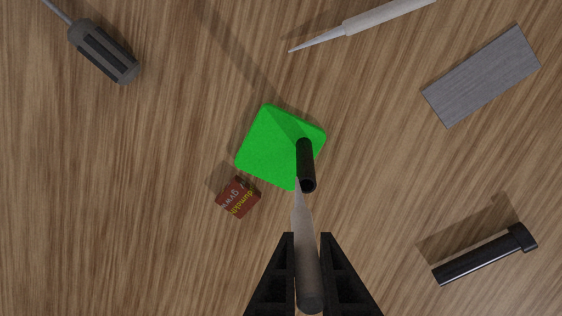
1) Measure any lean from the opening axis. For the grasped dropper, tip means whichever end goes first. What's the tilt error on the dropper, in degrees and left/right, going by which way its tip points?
2.4° left
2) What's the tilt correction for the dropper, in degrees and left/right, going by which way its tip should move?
2.4° right
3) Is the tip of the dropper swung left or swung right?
It's swung left.
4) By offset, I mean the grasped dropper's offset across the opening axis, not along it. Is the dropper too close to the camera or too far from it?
Too close
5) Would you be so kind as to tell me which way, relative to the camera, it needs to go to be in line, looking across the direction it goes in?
Away from the camera
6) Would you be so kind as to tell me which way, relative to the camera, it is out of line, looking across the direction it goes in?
Toward the camera
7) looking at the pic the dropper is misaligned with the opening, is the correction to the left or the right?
to the right
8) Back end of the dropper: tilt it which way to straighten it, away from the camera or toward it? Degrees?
Away from the camera, 1.9°
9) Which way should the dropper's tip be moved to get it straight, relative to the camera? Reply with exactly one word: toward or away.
toward
